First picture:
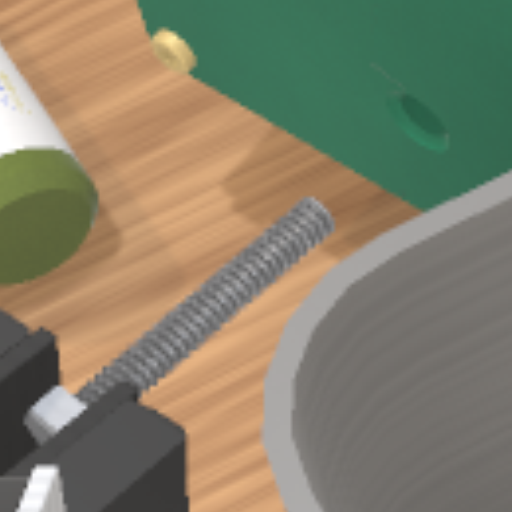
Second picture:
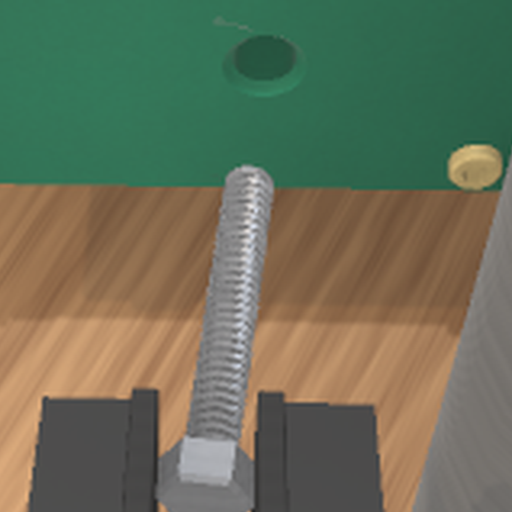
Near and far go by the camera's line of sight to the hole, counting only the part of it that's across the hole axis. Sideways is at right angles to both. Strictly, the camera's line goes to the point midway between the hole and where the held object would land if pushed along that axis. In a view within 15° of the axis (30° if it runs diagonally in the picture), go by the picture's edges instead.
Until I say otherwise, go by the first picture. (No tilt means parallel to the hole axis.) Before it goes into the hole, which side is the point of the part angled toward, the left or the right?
It's angled toward the right.
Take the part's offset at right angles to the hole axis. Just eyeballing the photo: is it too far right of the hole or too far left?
It's too far left.
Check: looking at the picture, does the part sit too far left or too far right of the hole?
Too far left
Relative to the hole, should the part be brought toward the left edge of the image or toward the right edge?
It should be brought toward the right edge.
